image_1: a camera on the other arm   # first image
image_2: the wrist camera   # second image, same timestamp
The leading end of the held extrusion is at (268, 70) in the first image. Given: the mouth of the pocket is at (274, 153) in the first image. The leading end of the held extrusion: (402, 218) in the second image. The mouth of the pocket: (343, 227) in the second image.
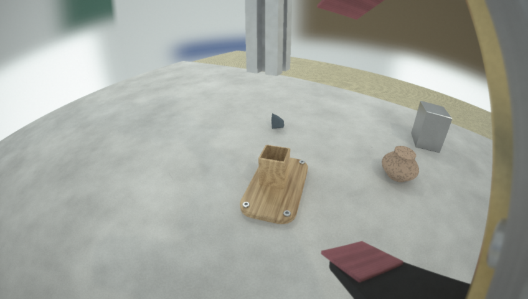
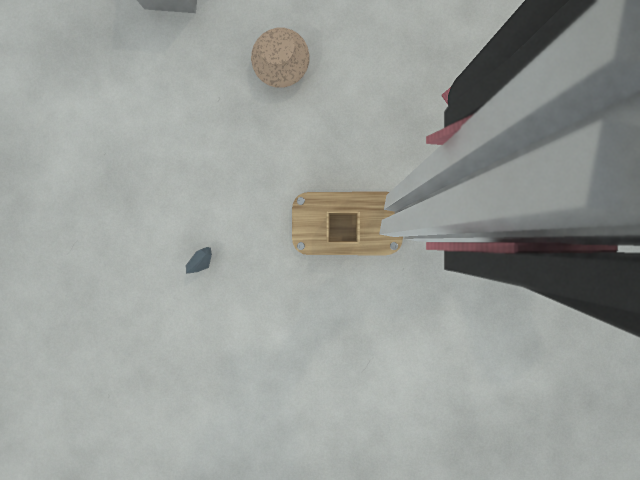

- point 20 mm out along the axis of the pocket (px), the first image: (275, 126)
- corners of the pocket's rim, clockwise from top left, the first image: (266, 145), (288, 148), (283, 161), (260, 157)
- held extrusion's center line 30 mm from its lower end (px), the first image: (269, 5)
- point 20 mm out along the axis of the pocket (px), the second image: (343, 226)
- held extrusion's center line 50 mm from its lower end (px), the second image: (436, 207)
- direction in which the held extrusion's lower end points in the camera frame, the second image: [0.05, 0.00, 1.00]
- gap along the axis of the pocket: 60.7 mm
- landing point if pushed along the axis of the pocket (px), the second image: (383, 222)
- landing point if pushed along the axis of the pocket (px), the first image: (269, 173)
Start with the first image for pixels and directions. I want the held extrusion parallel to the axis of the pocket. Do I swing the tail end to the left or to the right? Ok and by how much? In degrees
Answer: left, 1 deg
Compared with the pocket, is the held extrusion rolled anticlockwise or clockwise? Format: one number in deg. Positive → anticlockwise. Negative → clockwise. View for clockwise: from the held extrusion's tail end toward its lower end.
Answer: -10
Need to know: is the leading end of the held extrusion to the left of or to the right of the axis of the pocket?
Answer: left
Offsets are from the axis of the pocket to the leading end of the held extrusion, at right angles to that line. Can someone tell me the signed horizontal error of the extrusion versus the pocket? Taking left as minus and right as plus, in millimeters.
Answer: -3.3 mm
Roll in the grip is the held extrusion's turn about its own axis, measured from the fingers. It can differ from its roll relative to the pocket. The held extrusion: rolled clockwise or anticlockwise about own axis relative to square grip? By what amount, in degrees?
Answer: clockwise, 10 deg
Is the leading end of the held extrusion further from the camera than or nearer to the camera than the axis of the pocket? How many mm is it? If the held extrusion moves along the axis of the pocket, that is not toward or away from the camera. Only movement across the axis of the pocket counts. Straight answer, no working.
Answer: nearer, 21.4 mm
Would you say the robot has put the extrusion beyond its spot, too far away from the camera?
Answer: No
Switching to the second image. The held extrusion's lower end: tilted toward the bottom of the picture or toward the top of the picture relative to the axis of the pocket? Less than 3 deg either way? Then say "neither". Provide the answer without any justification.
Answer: neither
